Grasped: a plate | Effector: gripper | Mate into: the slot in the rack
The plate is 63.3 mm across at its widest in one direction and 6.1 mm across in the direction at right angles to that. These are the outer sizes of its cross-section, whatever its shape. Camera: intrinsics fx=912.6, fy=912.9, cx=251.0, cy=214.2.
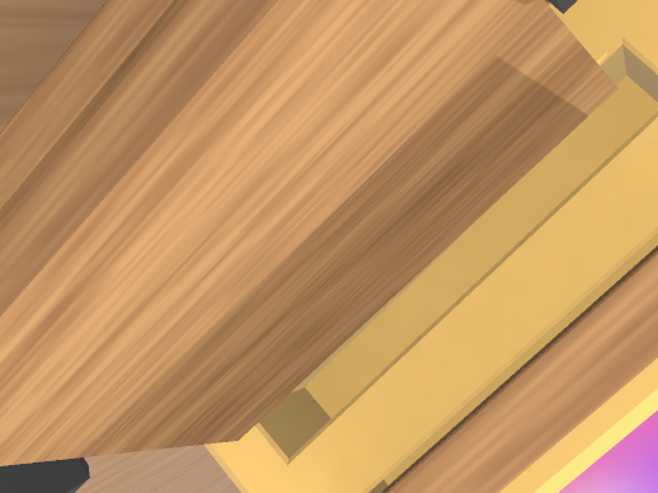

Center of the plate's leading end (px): (396, 262)
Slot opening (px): (443, 265)
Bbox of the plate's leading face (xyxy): [216, 53, 619, 440]
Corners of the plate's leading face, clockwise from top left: (216, 403), (580, 53), (619, 88), (239, 440)
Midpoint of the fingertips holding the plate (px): (257, 220)
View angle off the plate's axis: 25°
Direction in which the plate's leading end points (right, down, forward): [0.55, 0.14, 0.82]
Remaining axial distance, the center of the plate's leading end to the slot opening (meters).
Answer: Unclear from nearly end-on: probably 0.0000 to 0.0060 m. A side view would help.
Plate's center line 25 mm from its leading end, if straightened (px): (330, 267)
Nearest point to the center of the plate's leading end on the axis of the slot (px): (436, 266)
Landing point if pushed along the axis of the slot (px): (404, 261)
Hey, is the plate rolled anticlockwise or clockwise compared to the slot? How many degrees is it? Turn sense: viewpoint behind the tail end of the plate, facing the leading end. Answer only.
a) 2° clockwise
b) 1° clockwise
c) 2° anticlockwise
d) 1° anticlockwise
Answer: a
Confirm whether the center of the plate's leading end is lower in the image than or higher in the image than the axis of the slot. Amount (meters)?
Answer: Higher, 0.0004 m
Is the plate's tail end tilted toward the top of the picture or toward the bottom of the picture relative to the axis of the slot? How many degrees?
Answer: Up, 7°
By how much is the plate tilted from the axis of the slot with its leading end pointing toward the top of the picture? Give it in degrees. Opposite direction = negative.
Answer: -7
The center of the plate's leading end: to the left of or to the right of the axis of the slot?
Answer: Left
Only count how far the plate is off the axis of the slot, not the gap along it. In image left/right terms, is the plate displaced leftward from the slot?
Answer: Yes
